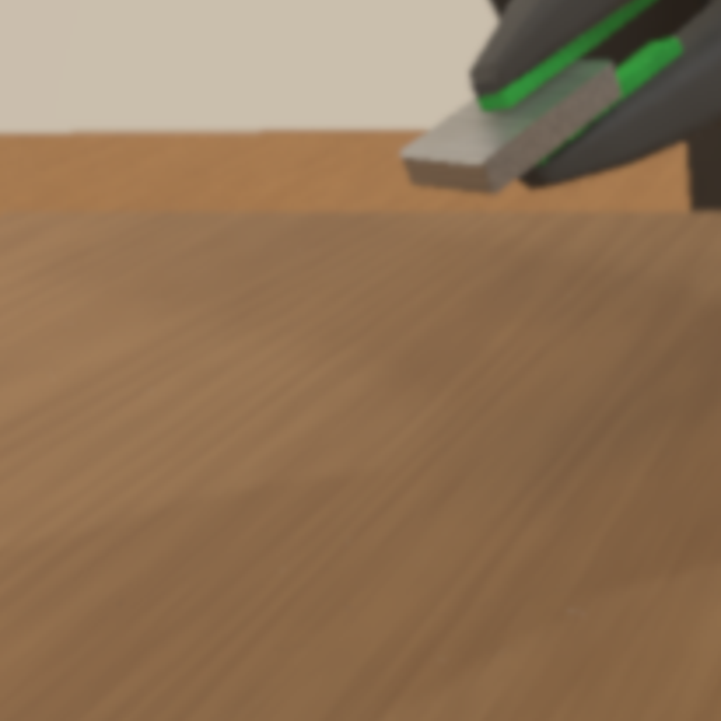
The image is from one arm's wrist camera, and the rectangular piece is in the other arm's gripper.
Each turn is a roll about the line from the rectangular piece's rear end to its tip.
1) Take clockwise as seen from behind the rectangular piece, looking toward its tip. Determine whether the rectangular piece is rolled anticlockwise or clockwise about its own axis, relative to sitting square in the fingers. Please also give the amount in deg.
Anticlockwise, 13.4°
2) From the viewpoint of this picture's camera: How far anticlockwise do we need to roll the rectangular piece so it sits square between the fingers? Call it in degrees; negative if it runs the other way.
13.4
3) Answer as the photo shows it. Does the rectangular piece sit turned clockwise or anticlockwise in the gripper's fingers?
Clockwise
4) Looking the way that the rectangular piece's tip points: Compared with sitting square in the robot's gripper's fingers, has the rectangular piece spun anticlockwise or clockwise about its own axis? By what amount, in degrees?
Anticlockwise, 13.4°
